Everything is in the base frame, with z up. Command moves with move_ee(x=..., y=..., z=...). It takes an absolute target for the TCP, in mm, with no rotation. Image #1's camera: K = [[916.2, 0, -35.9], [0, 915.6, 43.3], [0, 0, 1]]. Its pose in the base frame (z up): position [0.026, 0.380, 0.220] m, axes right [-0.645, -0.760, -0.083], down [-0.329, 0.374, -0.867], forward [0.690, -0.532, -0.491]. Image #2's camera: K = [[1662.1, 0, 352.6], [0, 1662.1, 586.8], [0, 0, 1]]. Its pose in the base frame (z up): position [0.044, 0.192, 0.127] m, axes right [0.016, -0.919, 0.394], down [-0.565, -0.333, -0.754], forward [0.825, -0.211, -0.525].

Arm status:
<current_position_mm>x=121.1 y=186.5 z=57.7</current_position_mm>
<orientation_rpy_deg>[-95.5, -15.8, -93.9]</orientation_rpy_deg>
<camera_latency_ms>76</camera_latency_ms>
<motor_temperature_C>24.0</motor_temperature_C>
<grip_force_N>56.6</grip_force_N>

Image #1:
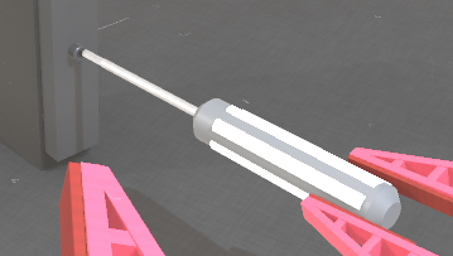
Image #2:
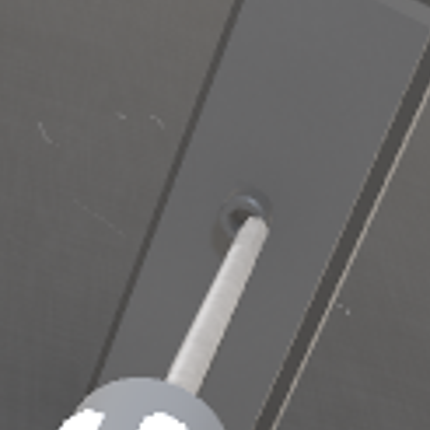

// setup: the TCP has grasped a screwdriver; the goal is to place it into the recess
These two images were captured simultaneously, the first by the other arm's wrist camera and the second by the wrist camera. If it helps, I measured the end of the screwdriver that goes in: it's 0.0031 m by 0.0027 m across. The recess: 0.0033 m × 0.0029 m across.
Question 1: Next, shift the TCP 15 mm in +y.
move_ee(x=121.1, y=201.5, z=57.7)
